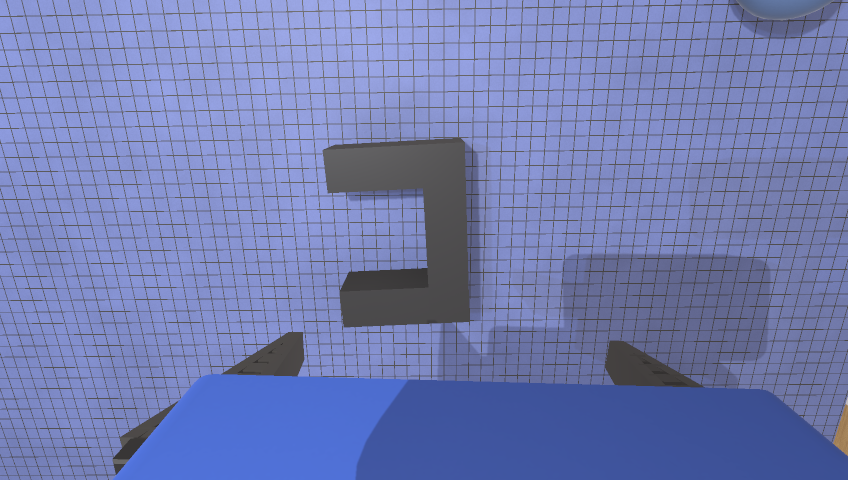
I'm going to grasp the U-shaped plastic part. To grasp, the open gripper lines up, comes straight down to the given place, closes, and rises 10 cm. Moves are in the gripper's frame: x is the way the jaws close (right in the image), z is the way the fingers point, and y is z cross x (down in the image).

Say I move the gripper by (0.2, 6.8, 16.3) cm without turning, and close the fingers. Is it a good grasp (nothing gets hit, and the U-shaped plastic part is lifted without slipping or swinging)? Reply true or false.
false
